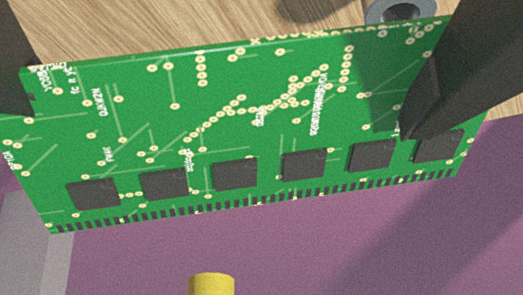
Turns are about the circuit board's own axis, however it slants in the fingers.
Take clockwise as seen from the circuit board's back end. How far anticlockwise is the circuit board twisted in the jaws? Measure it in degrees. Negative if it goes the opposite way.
8
